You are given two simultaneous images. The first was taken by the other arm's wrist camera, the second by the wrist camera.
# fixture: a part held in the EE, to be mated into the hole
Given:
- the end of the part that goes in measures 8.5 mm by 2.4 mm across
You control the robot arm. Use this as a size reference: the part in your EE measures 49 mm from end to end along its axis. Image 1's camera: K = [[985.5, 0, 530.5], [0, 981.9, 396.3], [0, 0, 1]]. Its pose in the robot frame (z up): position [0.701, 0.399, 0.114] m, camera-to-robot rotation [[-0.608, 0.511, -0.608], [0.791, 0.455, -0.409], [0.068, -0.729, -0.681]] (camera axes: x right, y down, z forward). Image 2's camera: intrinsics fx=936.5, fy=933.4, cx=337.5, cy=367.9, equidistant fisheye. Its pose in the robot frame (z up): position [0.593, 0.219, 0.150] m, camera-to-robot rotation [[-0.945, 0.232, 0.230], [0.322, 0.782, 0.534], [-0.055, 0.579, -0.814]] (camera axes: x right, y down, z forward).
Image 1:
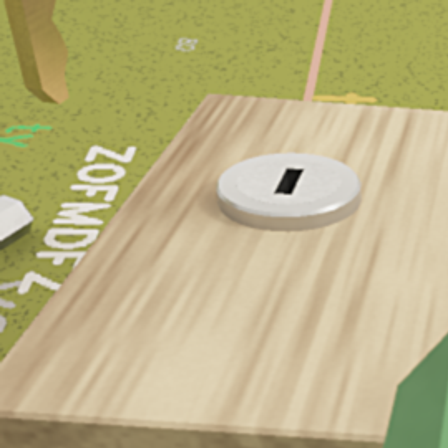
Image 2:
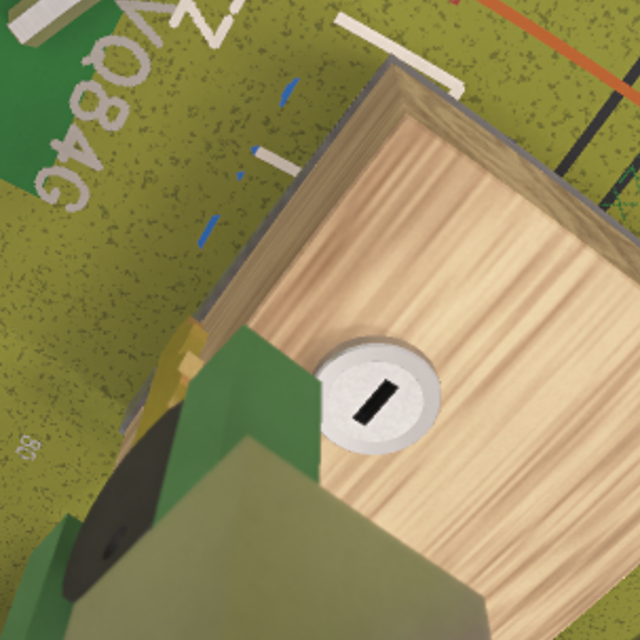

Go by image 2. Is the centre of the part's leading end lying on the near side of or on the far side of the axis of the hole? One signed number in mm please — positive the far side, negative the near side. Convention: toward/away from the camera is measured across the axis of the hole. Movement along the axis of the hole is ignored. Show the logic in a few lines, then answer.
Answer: Image 2: leading end at (190, 326), hole at (375, 402)
Image 1: leading end at (55, 99), hole at (289, 181)
Let g be the gap along the axis, d the offset away from image 2's camera, and s the offset to the right in image 2
s ≈ -26.8 mm
In image 2 it looks -11.5 mm out along the axis: 0.55 g + 0.82 d + 0.15 s = -11.5
In image 1 it looks 11.9 mm out along the axis: 0.9 g - 0.41 d + 0.11 s = 11.9
Solving: g = 9.5 mm, d = -15.5 mm
Answer: -15.5
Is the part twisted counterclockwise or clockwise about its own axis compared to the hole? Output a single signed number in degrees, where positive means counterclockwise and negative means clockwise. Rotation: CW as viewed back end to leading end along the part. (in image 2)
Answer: -6
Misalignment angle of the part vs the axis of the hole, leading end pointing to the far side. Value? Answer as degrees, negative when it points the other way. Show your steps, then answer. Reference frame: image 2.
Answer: Leading end at (190, 326)
30 mm back along its center line: (153, 461)
If it were straight, that would be at (153, 461)
The difference has a component of 0.0 px to the far side
At about 7.53 px/mm, that's 0.0 / 7.53 = 0.0 mm
Its back end leans asin(0.0 / 30) = 0° that way
Answer: 0
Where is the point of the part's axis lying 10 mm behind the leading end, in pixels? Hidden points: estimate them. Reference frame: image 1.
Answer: (38, 24)
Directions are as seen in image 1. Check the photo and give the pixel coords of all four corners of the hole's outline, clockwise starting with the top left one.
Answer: (286, 167), (304, 169), (292, 195), (273, 194)
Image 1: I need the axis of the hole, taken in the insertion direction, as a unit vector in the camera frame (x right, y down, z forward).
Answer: [-0.07, 0.79, 0.61]
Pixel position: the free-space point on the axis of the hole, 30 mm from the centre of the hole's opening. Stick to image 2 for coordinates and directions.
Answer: (383, 534)
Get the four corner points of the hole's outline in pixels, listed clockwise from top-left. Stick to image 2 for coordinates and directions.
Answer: (385, 378), (399, 387), (365, 426), (351, 418)
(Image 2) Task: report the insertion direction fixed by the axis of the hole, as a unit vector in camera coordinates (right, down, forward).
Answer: [0.00, -0.51, 0.86]
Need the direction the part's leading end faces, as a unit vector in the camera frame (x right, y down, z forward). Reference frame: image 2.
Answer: [0.00, -0.51, 0.86]
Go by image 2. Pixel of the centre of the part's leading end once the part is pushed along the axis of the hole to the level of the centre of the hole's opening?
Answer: (200, 295)
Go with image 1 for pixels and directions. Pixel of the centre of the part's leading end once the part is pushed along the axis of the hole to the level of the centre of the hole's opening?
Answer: (70, 164)
